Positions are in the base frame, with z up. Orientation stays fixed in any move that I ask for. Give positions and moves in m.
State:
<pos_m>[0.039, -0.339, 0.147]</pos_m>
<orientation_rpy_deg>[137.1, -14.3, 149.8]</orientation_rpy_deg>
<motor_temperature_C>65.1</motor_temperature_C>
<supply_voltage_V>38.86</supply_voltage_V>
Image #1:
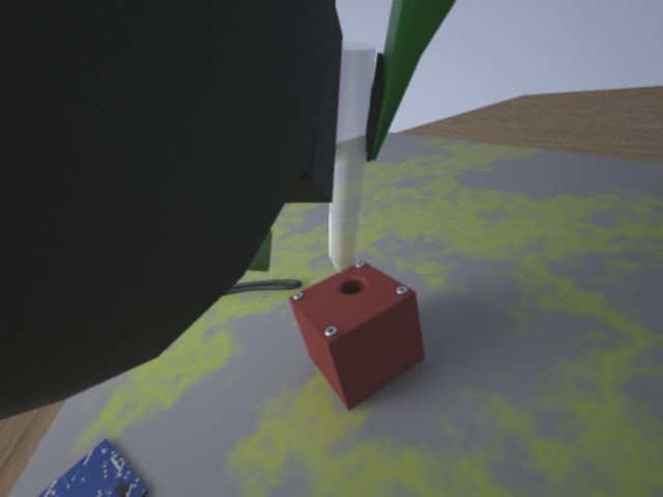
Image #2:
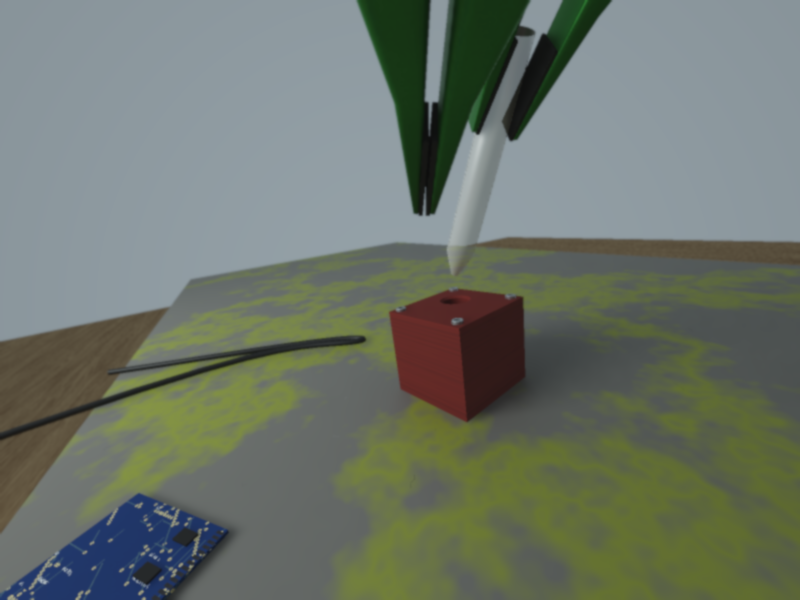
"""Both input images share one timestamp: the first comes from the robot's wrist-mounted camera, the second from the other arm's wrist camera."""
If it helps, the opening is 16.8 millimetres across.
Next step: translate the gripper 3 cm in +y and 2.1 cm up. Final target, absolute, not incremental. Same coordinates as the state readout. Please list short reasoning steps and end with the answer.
Now at [0.039, -0.339, 0.147]
Move by [0.000, 0.030, 0.021]
x: 0.039 + 0.000 = 0.039
y: -0.339 + 0.030 = -0.309
z: 0.147 + 0.021 = 0.168
=> [0.039, -0.309, 0.168]
